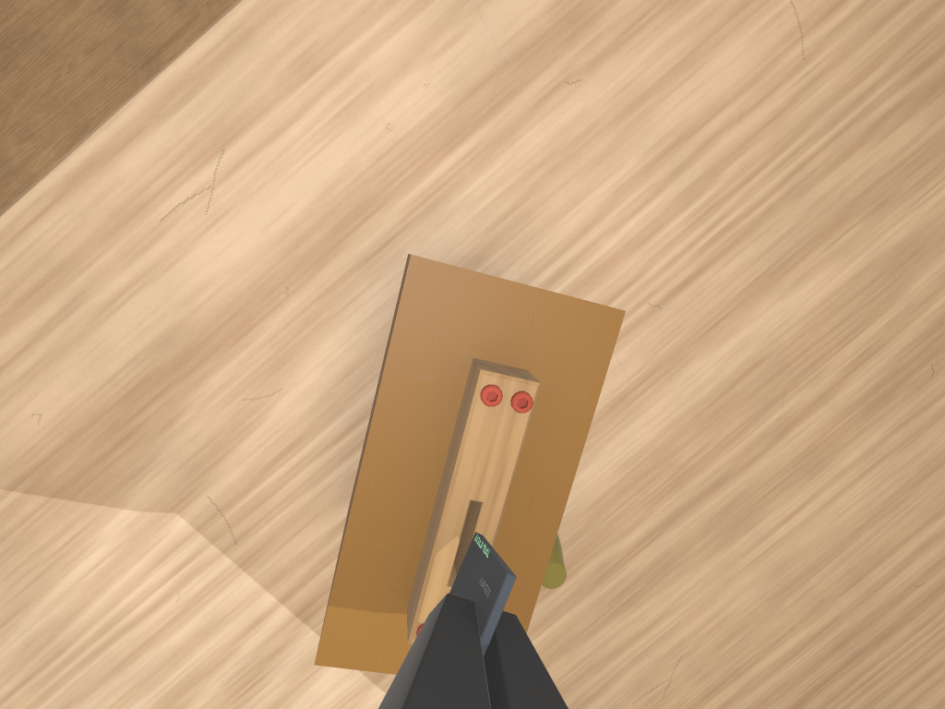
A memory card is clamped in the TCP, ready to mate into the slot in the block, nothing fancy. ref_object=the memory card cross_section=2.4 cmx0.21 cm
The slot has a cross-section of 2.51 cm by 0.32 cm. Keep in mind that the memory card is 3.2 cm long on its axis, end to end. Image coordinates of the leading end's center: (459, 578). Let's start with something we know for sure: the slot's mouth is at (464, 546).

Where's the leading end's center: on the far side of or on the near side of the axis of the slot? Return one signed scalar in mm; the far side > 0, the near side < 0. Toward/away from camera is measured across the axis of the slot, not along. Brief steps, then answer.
Leading end at (459, 578), slot at (464, 546)
Gap along the axis ≈ 5.7 mm
Pushed straight in, it lands at (457, 565)
Its miss has a component of 17.0 px to the far side
Scale that way ≈ 3.4 px/mm
Offset = 17.0 / 3.4 = 5.0 mm
Final answer: 5.0
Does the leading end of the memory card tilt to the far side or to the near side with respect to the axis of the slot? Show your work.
If it were straight, the memory card would be seen about 35° from end-on
It's seen about 21° from end-on
Its tail end leans 35 - 21 = 14° to the near side, so its leading end points to the far side
Final answer: Far side
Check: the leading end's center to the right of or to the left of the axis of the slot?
Left
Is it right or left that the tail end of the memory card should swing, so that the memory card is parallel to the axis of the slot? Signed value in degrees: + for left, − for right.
6
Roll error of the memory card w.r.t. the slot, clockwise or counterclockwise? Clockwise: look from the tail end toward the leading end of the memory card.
Clockwise
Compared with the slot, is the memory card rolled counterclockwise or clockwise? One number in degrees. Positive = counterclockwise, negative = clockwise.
-13
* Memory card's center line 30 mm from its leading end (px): (485, 631)
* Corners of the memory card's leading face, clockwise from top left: (475, 531), (482, 534), (443, 626), (436, 623)
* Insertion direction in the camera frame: [-0.13, -0.19, 0.97]
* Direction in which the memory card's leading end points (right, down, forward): [-0.19, 0.08, 0.98]
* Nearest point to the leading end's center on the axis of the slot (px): (467, 558)
